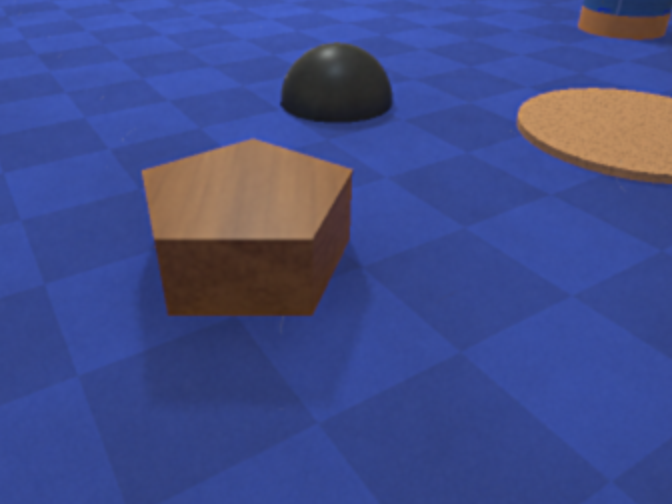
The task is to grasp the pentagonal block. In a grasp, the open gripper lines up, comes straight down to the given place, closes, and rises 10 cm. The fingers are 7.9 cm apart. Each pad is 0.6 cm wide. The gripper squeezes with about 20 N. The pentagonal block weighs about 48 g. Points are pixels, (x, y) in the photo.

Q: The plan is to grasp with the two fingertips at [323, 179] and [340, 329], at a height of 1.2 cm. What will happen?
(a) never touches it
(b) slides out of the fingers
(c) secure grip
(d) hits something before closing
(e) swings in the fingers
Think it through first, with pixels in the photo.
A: Way in: clear.
The fingers overlap it by 1.5 cm from their tips.
They meet a corner or a slope.
That's too steep for friction to hold.
Answer: b
